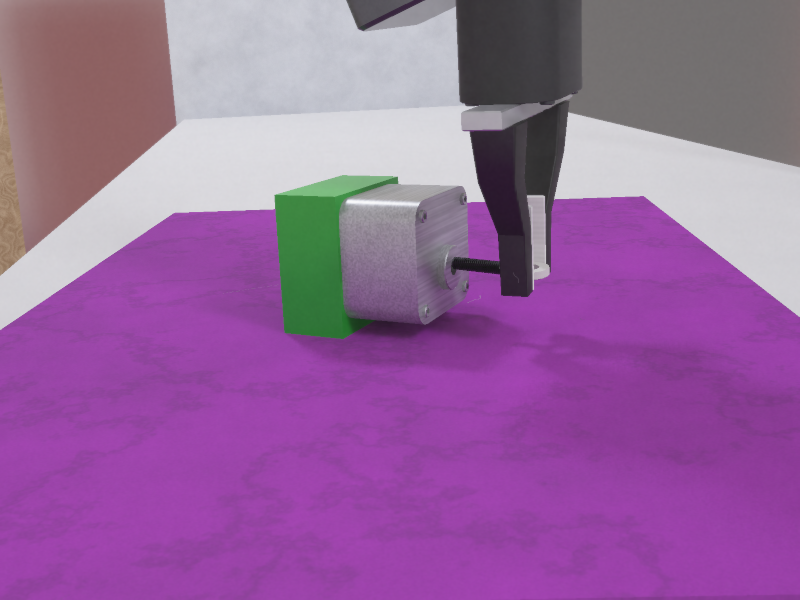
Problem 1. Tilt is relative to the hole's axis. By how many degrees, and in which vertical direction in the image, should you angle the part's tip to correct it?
2° down

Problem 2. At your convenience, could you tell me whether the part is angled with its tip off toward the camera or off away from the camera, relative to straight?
Away

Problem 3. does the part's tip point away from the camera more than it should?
yes

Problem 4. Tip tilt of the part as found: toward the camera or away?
As found, the tip is tilted 9° away from the camera.

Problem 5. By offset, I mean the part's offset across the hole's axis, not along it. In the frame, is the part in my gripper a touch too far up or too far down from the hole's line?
up

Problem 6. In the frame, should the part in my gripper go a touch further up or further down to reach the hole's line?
down
